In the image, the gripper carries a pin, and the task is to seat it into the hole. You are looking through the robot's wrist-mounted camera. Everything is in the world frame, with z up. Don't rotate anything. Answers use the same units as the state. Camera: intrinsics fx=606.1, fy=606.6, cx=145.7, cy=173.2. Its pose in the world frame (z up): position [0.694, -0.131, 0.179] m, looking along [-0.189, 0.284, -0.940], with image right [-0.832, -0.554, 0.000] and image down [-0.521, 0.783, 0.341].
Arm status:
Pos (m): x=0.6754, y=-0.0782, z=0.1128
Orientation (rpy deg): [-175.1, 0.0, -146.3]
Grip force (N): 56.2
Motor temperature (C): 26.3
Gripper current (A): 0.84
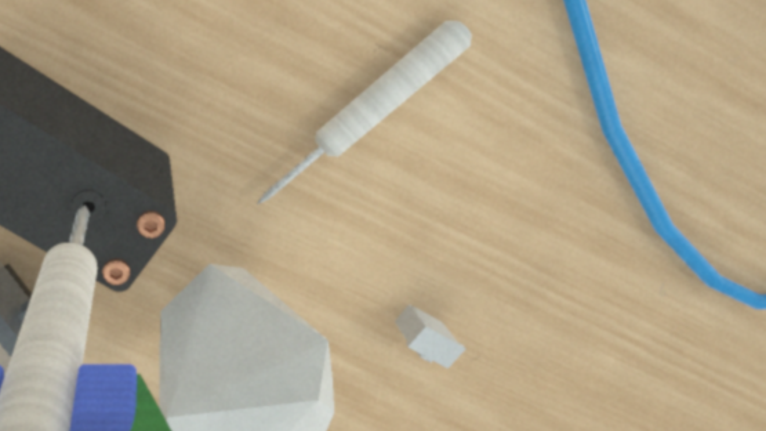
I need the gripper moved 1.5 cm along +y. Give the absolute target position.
x=0.6754, y=-0.0632, z=0.1128

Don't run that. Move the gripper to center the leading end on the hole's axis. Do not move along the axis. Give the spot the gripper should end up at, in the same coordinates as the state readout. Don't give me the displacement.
x=0.6735, y=-0.0755, z=0.1128
